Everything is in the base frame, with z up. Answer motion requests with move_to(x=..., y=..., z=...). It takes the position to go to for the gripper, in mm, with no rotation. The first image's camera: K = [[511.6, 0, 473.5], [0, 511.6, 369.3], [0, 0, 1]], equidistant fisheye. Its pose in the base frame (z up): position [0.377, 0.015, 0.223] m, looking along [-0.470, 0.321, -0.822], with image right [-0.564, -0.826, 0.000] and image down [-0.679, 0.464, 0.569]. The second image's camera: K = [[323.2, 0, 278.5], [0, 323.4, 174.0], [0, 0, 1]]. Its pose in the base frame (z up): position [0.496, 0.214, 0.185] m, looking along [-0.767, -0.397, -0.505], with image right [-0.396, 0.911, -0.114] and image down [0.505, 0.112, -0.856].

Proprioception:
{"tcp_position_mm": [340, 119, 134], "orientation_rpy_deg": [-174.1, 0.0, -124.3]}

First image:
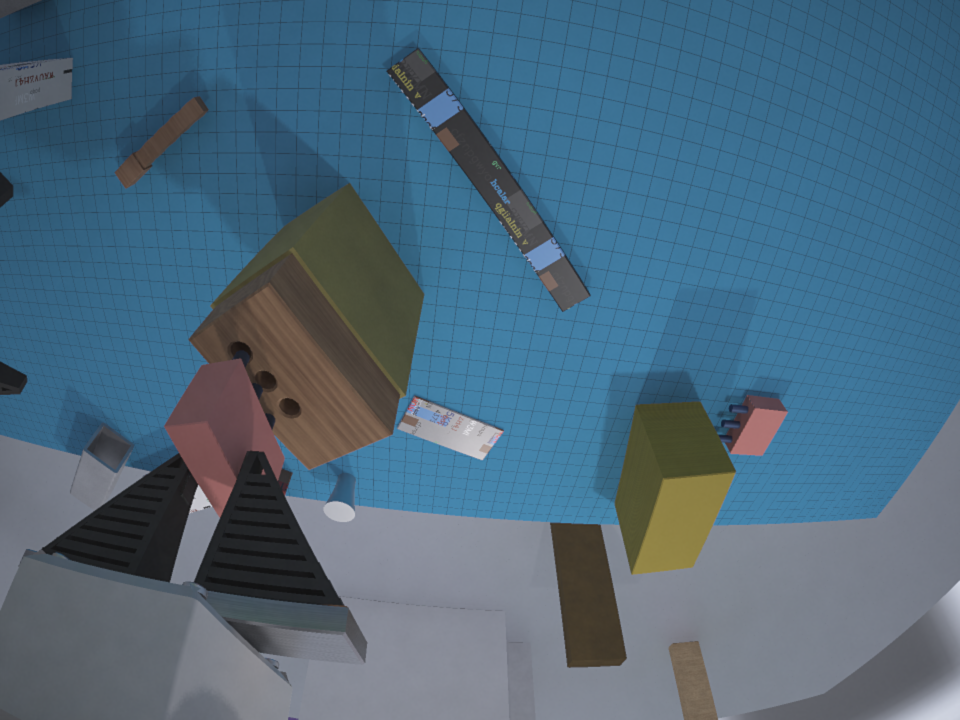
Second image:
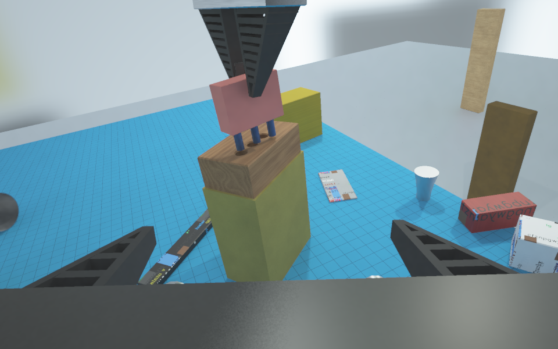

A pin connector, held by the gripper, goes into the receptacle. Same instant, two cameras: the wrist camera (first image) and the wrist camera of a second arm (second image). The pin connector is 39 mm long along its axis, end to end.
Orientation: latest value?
[-174.1, 0.0, -124.3]
